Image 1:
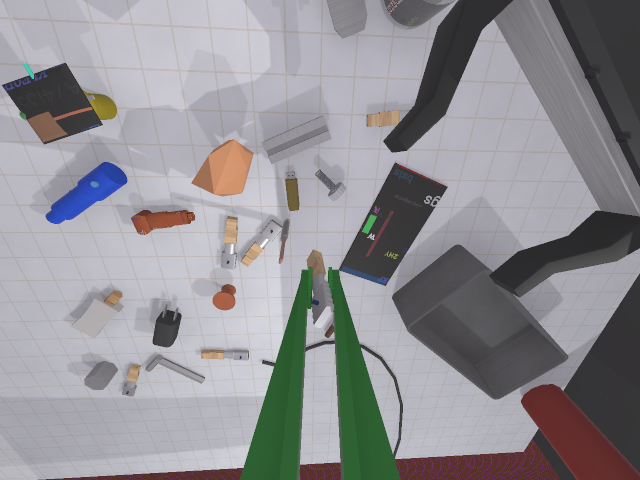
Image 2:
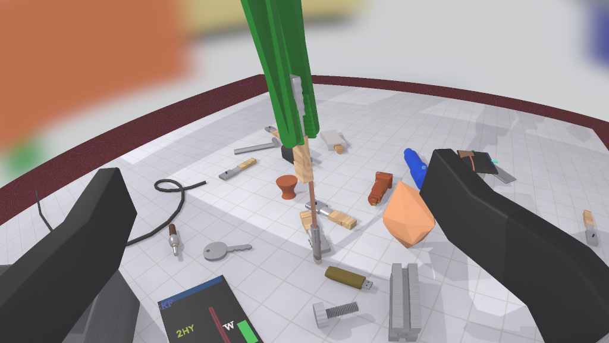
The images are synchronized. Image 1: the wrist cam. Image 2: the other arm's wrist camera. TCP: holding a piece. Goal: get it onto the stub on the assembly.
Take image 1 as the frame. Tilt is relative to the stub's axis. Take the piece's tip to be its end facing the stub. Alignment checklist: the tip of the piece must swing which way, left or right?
right

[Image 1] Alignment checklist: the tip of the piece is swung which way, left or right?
left

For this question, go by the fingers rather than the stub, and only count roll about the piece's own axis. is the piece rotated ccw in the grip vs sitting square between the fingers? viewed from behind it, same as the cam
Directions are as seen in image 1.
no

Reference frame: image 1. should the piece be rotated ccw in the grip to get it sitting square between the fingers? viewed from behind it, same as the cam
yes

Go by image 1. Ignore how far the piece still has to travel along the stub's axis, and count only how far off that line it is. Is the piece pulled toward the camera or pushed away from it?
pulled

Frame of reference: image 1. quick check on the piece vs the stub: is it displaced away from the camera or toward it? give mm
toward the camera, 16 mm

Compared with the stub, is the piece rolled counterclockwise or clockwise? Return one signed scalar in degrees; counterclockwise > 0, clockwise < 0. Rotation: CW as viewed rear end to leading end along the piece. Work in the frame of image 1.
3

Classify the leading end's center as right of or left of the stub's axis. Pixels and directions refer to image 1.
right
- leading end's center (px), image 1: (314, 256)
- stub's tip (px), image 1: (280, 261)
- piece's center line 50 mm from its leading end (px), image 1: (321, 301)
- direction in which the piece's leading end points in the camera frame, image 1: [-0.10, -0.44, 0.89]
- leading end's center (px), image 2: (304, 178)
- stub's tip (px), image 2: (310, 180)
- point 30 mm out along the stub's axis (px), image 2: (307, 142)
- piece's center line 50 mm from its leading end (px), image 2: (293, 99)
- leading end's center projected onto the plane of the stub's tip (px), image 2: (307, 204)
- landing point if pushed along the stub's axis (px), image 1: (313, 244)

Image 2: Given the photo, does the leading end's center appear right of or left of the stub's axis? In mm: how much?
left, 4 mm

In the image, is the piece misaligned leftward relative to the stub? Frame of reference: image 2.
Yes
